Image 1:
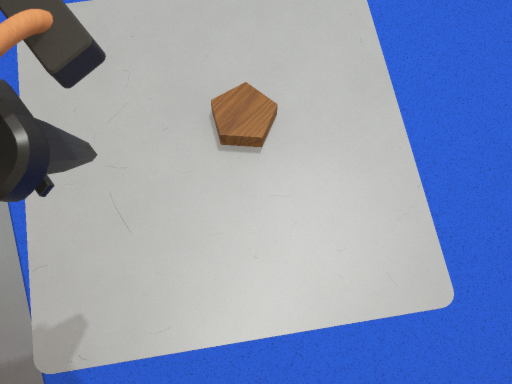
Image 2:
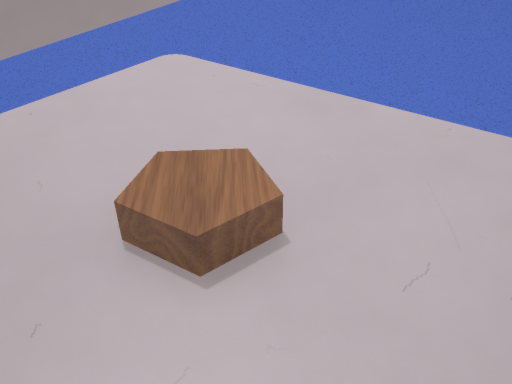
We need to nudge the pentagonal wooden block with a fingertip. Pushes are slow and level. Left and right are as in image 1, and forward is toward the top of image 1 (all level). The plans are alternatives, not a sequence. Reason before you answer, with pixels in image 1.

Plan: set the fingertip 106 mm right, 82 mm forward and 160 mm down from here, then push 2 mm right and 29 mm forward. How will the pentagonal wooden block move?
Center of mass: [243, 116]
Path: [240, 158] to [243, 131]
Looking along the push, its line passes 1 mm right of the center of mass.
That leaves almost no lever to turn it.
Answer: It slides along with almost no turn.

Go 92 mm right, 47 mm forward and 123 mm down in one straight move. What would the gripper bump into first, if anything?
Path of the gripper's tip: [91, 152] to [224, 174]
Height above the table: 166 mm to 43 mm
Nothing is in the way.
Answer: Nothing

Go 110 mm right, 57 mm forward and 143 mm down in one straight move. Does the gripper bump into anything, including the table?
Path of the gripper's tip: [91, 152] to [245, 174]
Height above the table: 166 mm to 23 mm
Nothing is in the way.
Answer: No.
